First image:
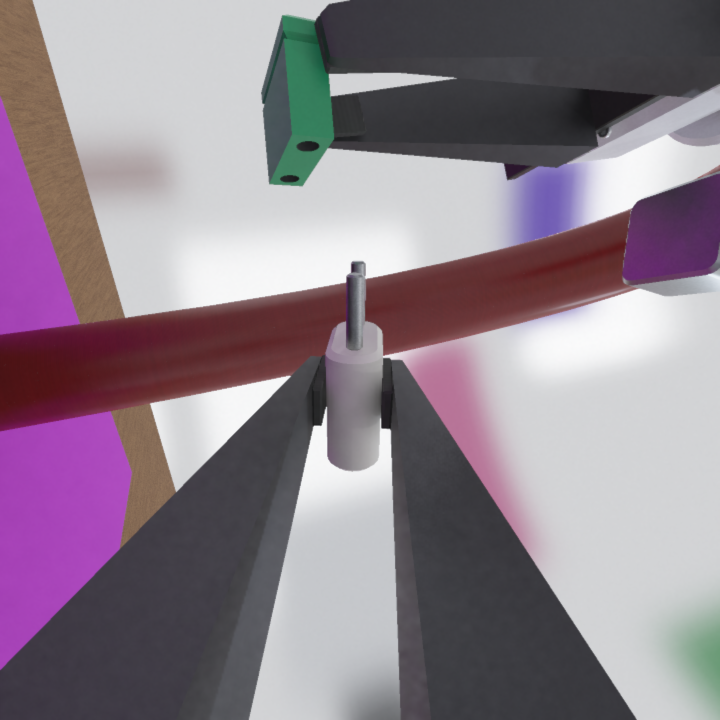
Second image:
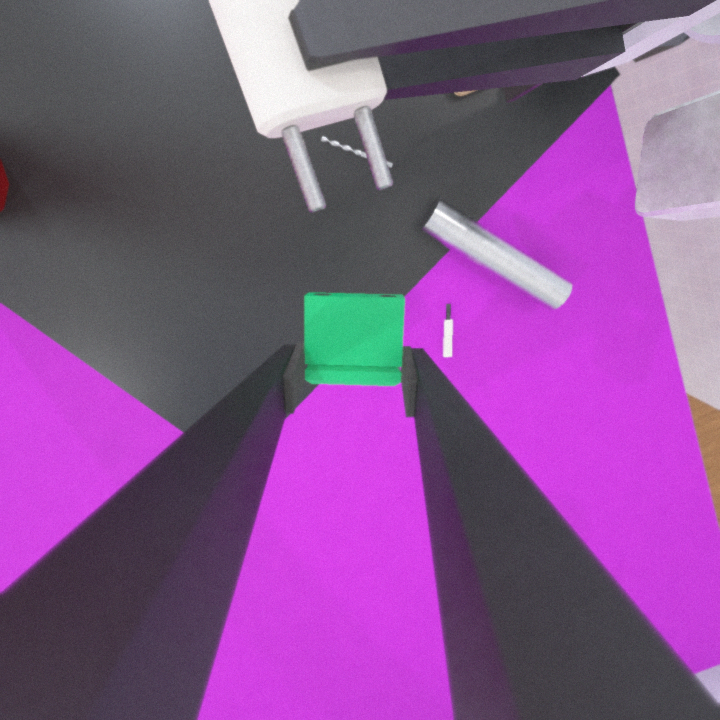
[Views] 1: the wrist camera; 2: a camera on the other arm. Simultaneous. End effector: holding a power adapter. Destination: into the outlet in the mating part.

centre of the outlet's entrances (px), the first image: [298, 164]
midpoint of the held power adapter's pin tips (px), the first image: [356, 267]
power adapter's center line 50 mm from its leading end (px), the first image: [354, 433]
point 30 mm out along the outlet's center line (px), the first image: [308, 286]
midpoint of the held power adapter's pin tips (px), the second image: [352, 198]
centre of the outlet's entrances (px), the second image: [355, 295]
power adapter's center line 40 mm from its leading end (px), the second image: [293, 18]
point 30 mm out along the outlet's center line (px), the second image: [357, 185]
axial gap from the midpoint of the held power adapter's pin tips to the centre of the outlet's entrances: 25.3 mm
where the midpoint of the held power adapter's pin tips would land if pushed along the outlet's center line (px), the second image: [350, 301]
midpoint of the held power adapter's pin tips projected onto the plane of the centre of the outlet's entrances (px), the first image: [348, 169]
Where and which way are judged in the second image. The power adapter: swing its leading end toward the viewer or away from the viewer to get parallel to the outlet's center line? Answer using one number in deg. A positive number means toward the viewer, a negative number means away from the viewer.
+1.7
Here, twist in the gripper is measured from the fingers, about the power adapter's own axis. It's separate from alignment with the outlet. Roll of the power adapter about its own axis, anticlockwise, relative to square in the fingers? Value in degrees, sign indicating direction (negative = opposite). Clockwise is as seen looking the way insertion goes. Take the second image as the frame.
-0.1
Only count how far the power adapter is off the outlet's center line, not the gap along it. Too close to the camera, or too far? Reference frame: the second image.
Too close.
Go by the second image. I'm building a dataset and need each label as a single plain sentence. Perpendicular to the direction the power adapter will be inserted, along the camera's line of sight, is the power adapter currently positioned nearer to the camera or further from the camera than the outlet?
It is positioned nearer to the camera.
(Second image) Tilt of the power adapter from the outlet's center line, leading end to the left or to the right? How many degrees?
right, 20.5 deg
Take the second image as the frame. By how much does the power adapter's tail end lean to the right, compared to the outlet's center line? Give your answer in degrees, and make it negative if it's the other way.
-20.5
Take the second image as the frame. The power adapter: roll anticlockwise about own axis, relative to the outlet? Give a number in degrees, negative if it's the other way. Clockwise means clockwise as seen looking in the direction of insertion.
+24.2
